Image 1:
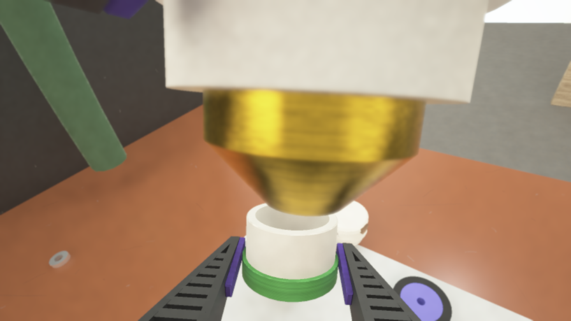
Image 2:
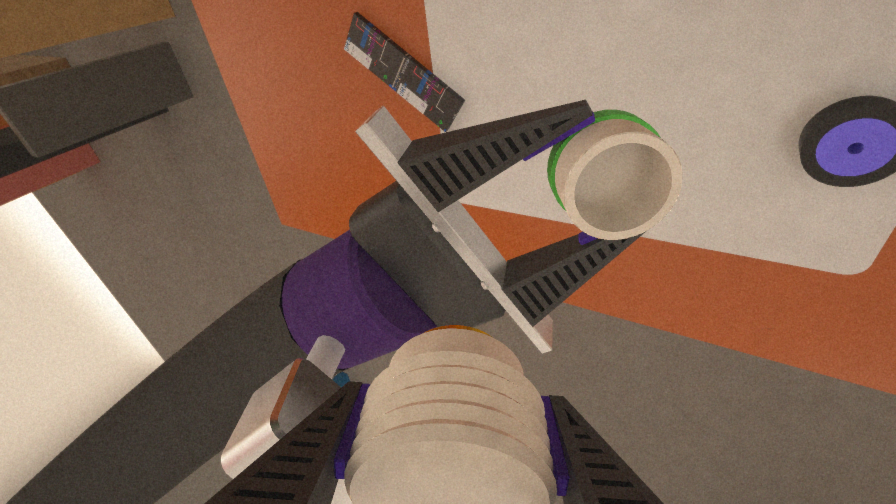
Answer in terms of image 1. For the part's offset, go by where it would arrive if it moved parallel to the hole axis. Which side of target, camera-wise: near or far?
Near.
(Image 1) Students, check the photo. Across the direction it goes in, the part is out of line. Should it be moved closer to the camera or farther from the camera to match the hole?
Farther
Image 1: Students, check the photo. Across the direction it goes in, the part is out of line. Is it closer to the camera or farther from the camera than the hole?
Closer
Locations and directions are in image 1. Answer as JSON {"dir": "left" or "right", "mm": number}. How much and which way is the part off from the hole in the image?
{"dir": "right", "mm": 2.5}
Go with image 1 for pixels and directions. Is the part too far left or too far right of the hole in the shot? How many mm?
Right, 2.5 mm
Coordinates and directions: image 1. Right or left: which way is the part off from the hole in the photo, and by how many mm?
Right, 2.5 mm
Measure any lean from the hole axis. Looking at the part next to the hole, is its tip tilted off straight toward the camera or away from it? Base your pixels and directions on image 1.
Its tip is tilted off away from the camera.
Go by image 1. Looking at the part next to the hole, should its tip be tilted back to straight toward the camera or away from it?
Its tip should be tilted back toward the camera.
